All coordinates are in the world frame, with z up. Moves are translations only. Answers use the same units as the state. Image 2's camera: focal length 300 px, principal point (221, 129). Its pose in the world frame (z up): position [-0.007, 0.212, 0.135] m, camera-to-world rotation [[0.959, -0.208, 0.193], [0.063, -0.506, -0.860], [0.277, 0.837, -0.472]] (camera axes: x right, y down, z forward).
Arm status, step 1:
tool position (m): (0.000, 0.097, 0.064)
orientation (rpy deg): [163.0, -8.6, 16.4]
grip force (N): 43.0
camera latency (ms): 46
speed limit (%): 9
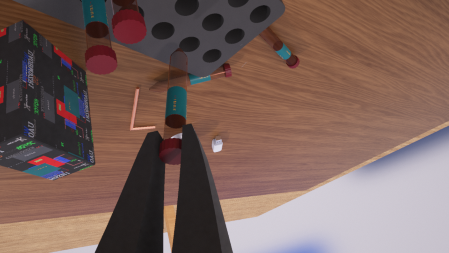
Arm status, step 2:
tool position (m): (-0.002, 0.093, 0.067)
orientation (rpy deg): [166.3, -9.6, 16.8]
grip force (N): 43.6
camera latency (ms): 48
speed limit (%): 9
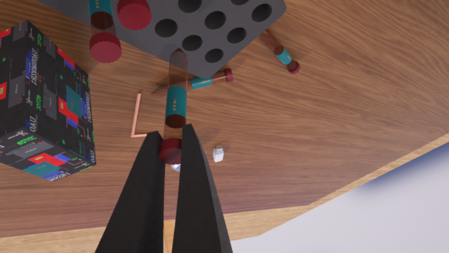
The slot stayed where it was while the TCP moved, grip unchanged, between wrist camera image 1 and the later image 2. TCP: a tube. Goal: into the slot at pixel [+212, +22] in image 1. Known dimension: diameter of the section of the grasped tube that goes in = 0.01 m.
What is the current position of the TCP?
(-0.002, 0.093, 0.067)

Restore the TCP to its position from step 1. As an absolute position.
(0.000, 0.097, 0.064)

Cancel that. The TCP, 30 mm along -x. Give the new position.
(-0.032, 0.093, 0.067)
